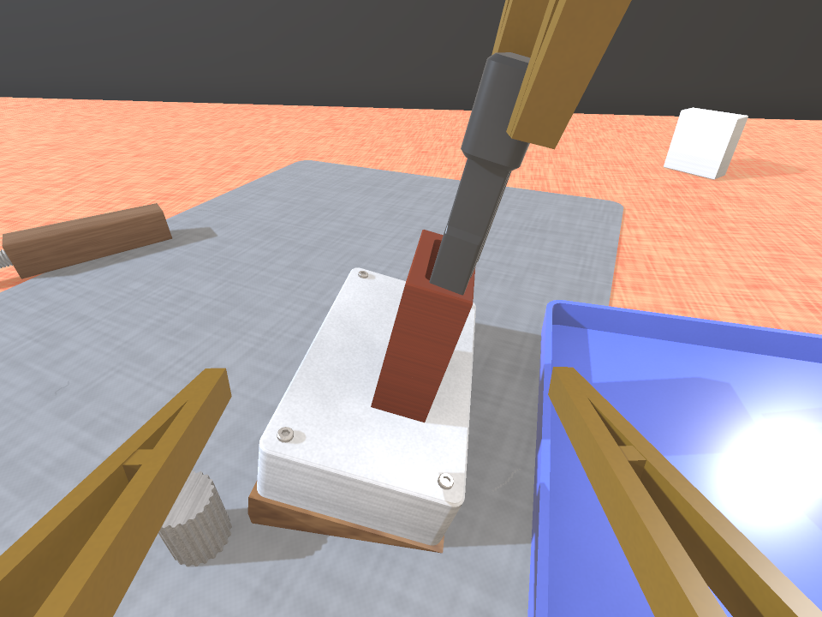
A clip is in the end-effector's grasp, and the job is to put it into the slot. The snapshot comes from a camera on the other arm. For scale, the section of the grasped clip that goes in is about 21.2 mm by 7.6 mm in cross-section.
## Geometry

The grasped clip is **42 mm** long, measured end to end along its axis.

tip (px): (455, 270)
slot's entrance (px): (445, 261)
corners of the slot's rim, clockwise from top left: (434, 238), (463, 246), (458, 288), (424, 278)
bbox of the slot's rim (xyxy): [424, 238, 463, 288]
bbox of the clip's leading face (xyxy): [428, 248, 479, 295]
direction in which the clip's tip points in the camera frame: [-0.23, 0.80, 0.55]
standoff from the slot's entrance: 5.2 mm
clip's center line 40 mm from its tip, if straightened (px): (524, 76)
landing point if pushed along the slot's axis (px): (449, 288)
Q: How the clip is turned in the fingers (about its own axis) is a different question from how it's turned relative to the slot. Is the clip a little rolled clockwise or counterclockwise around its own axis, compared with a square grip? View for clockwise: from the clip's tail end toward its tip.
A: clockwise
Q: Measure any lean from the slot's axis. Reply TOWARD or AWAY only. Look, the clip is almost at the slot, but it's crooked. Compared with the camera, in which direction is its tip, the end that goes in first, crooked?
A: TOWARD
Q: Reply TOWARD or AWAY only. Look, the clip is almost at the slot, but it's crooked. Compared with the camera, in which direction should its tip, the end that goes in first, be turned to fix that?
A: AWAY
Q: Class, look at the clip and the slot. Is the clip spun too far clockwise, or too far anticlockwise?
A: clockwise
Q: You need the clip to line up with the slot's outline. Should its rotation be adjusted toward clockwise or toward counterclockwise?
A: It should be adjusted toward counterclockwise.
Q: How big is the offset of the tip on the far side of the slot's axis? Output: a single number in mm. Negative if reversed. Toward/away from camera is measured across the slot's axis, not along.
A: -11.7
